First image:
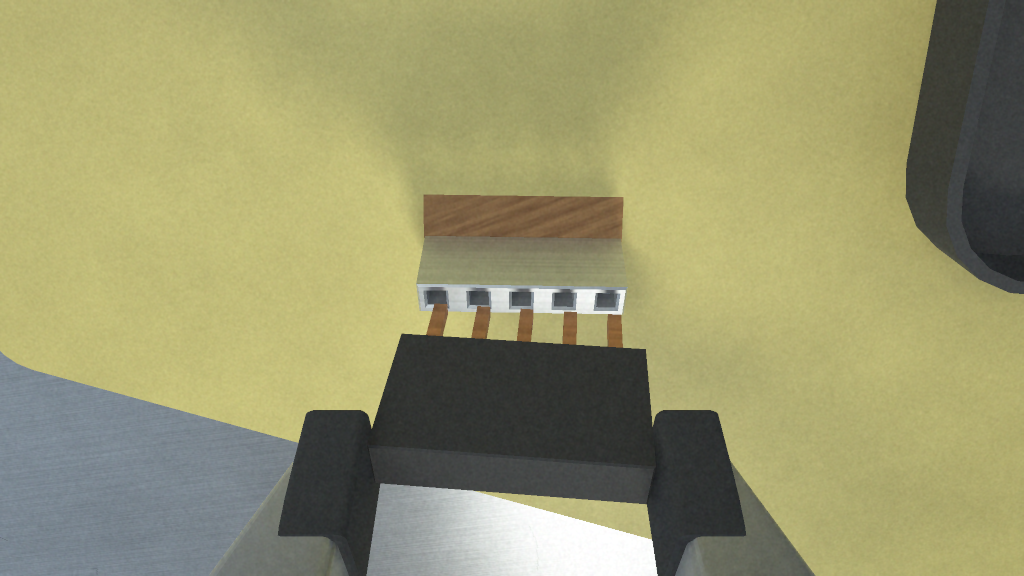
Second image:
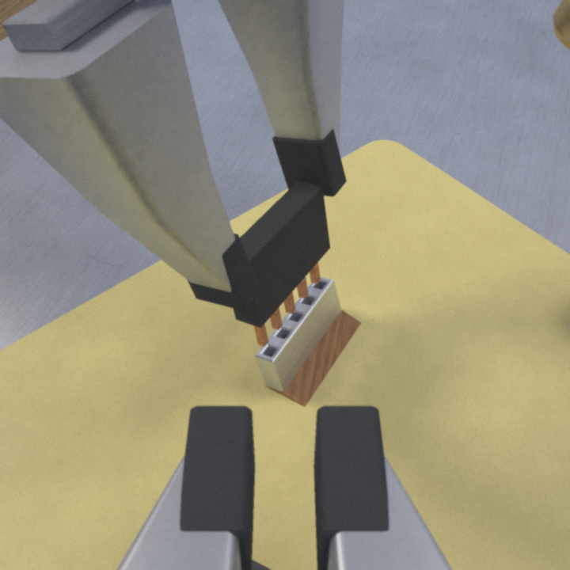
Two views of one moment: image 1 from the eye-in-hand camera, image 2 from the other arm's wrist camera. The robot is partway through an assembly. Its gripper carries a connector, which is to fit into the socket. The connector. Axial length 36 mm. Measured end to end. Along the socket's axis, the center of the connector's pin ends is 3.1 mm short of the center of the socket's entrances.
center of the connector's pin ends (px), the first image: [526, 313]
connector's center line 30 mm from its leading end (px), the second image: [276, 235]
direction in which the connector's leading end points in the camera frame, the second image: [0.14, 0.76, 0.63]
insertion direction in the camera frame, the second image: [0.23, 0.74, 0.63]

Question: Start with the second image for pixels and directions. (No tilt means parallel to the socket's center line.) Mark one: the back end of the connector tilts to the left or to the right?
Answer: right

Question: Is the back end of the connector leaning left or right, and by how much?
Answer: Right, 5°

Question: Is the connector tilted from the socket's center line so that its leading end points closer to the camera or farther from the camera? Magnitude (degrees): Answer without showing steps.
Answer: 0°
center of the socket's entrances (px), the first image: [521, 300]
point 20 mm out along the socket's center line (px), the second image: [281, 269]
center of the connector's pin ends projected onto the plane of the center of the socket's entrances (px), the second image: [292, 317]
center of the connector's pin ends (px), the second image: [290, 310]
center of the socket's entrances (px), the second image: [295, 315]
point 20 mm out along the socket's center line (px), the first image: [519, 383]
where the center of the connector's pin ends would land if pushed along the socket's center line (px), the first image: [527, 302]

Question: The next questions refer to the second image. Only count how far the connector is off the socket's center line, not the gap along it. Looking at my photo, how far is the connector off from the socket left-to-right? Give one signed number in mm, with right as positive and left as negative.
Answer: -1.0 mm

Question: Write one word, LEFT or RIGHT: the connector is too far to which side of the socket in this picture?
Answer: LEFT

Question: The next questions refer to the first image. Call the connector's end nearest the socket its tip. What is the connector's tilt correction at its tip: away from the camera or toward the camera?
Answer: The tip needs 4° toward the camera.
